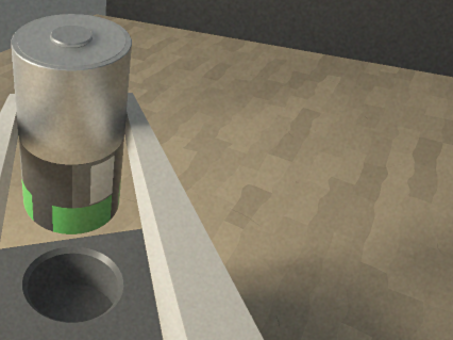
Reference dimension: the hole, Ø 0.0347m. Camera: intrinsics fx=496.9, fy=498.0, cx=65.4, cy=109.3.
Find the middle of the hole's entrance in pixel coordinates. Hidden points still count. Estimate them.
(72, 281)
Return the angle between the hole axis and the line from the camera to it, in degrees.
45.1°
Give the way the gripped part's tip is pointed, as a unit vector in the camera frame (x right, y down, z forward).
[0.01, 0.82, 0.58]
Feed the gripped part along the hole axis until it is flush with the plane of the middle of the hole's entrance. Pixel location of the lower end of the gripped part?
(72, 281)
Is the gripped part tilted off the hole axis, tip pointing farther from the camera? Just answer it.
yes
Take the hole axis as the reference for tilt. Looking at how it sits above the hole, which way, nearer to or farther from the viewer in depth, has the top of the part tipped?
Toward the viewer
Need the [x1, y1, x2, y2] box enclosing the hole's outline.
[27, 249, 118, 318]
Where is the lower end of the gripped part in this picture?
(71, 197)
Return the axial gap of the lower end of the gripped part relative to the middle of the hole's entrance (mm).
38.5 mm
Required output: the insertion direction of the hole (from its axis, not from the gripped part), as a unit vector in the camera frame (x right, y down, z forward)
[0.01, 0.90, 0.44]
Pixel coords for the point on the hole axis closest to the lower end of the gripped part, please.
(72, 197)
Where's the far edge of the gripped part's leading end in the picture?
(71, 165)
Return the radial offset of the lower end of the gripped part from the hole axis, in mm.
0.2 mm
